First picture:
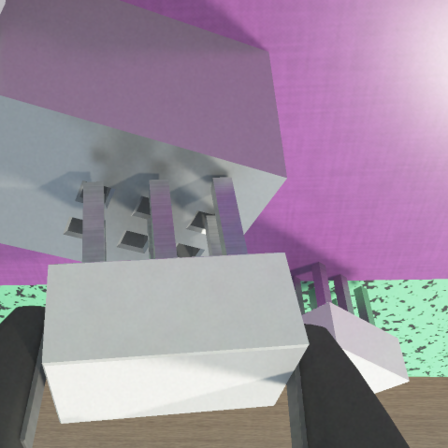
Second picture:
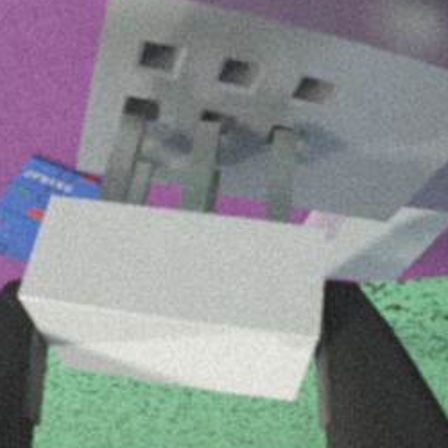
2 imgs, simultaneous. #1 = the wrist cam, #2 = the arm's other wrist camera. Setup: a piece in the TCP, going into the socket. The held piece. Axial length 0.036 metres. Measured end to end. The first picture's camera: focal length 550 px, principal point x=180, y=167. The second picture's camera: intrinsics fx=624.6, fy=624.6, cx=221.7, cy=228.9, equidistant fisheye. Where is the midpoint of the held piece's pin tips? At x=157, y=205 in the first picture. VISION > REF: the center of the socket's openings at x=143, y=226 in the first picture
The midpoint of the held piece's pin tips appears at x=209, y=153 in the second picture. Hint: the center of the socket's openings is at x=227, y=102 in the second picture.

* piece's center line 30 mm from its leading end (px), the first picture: x=170, y=353
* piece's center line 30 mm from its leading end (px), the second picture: x=177, y=319
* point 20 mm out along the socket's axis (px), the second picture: x=226, y=213
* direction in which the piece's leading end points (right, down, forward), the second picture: [0.14, -0.84, 0.53]
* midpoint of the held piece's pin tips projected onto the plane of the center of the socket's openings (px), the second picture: x=210, y=142
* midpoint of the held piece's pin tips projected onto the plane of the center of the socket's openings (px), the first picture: x=157, y=196
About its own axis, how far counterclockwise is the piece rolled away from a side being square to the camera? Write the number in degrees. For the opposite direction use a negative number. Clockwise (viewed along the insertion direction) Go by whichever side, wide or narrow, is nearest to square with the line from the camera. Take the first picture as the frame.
-5
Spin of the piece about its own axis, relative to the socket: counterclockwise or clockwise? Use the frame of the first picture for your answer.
counterclockwise
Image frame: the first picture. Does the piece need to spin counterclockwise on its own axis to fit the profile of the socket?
no
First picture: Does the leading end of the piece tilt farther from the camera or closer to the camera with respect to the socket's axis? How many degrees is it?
closer, 2°
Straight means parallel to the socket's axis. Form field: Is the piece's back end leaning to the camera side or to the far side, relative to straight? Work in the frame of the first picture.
The back end leans 2° to the far side.
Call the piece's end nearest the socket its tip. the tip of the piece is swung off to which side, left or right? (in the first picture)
left
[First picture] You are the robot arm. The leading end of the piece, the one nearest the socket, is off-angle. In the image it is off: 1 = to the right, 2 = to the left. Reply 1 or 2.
2
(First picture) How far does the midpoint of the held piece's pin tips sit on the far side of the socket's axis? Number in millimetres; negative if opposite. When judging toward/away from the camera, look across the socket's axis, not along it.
-10.1
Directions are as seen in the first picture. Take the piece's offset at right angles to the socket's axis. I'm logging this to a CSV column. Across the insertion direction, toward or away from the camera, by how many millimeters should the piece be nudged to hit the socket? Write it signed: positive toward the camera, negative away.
-10.1
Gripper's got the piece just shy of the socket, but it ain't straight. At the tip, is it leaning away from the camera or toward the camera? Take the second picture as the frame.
Away
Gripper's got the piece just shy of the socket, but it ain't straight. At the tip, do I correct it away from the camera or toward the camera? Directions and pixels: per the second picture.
Toward
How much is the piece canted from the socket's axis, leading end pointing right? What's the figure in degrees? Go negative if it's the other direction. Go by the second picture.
+8
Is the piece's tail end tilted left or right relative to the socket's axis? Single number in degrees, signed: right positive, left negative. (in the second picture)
-8
